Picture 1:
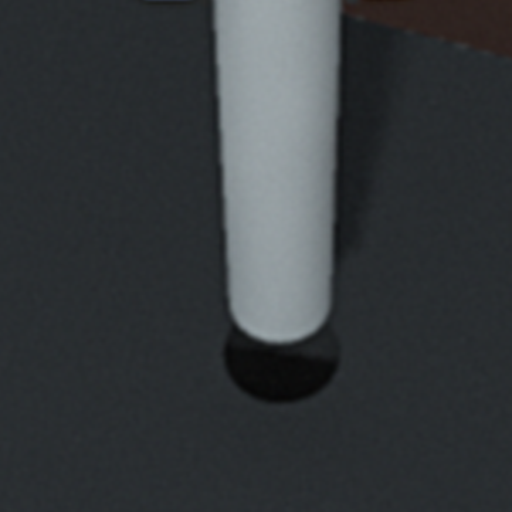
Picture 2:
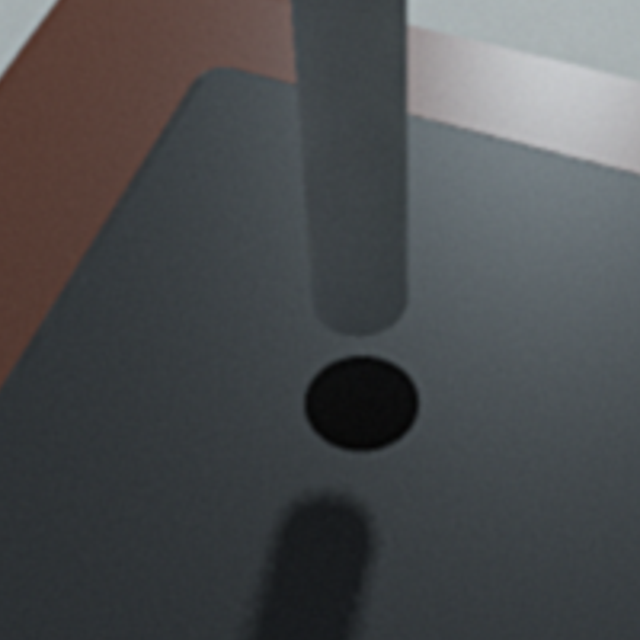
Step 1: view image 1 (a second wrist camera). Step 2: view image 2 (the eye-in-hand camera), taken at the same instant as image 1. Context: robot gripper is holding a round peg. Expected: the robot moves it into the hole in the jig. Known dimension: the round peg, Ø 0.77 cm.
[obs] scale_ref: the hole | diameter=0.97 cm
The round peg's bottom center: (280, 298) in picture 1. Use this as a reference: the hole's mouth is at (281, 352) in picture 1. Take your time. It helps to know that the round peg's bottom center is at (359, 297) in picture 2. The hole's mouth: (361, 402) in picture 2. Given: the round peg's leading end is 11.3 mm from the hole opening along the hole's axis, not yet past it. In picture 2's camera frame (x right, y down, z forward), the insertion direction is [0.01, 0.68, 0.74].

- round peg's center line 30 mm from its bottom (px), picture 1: (277, 33)
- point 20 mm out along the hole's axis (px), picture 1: (277, 207)
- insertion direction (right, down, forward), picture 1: [0.01, 0.60, 0.80]
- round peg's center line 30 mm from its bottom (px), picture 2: (349, 15)
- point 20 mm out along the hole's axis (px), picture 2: (358, 249)
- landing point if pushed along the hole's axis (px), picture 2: (361, 380)
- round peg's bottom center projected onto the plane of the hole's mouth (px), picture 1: (282, 376)

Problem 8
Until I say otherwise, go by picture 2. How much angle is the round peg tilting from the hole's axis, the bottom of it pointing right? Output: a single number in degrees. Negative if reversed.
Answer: 1

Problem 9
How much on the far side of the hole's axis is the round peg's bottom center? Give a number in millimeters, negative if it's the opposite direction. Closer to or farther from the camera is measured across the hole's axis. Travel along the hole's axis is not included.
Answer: 2.2

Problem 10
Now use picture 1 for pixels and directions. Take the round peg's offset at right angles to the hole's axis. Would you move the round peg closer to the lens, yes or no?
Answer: No

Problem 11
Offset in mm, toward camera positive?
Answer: 2.2 mm
